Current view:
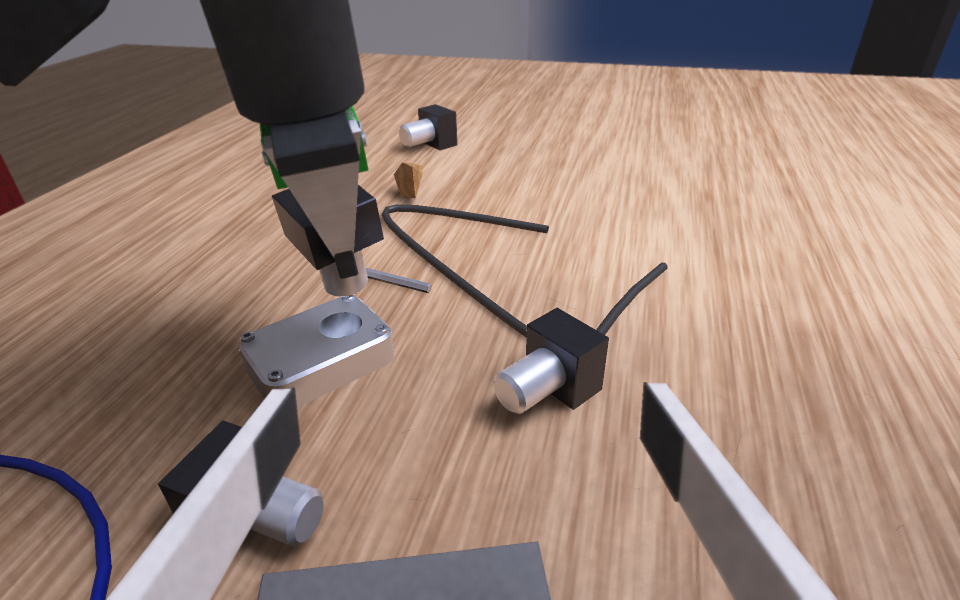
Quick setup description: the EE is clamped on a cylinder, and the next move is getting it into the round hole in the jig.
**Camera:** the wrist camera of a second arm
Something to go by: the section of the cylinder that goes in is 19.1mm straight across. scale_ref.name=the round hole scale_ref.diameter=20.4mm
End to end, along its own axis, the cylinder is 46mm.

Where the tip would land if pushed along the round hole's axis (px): [355, 336]
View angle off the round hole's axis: 54 deg

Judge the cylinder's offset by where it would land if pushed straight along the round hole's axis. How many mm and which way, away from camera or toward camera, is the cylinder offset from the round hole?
11.0 mm toward the camera.

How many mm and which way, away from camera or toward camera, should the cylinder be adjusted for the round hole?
11.0 mm away from the camera.
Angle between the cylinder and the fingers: 0 deg
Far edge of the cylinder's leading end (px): [344, 274]
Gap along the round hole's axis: 0.0284 m
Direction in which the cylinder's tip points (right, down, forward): [0.05, 0.73, 0.68]

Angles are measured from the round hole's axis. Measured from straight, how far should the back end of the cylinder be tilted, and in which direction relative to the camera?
7°, away from the camera

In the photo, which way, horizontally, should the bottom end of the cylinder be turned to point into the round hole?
Left
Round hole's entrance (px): [340, 324]
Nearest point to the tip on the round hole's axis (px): [331, 274]
